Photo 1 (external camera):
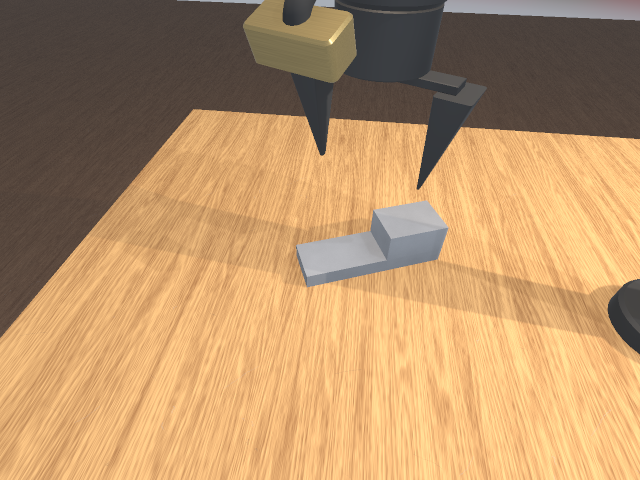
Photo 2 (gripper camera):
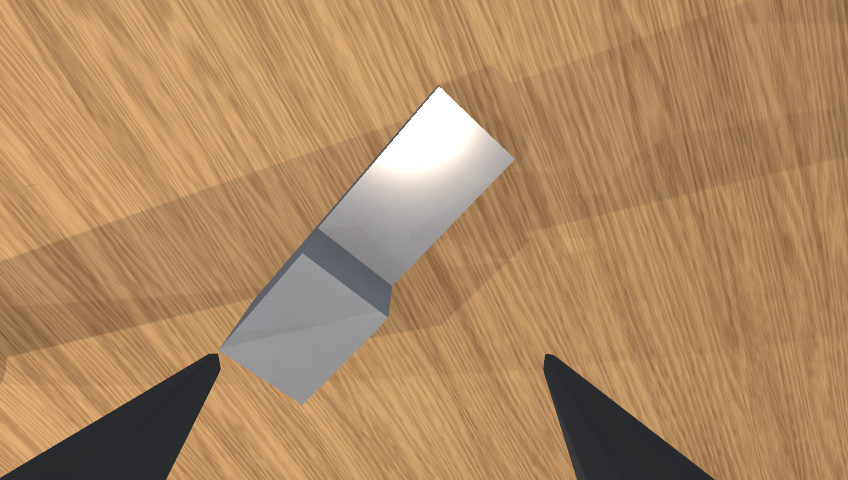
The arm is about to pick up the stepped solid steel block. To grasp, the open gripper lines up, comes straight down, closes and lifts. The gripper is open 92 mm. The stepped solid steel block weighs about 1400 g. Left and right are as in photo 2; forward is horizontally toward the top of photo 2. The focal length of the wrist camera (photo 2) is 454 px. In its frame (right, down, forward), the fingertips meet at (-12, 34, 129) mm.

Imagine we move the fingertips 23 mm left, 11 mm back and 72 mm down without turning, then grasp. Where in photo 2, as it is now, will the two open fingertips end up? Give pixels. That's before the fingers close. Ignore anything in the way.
(237, 283) and (447, 283)

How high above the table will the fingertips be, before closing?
30 mm

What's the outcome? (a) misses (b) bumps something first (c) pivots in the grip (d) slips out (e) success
d

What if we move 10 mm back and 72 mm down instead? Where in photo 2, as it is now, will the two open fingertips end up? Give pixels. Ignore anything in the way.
(290, 280) and (499, 280)

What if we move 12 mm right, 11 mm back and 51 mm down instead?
(308, 305) and (539, 306)
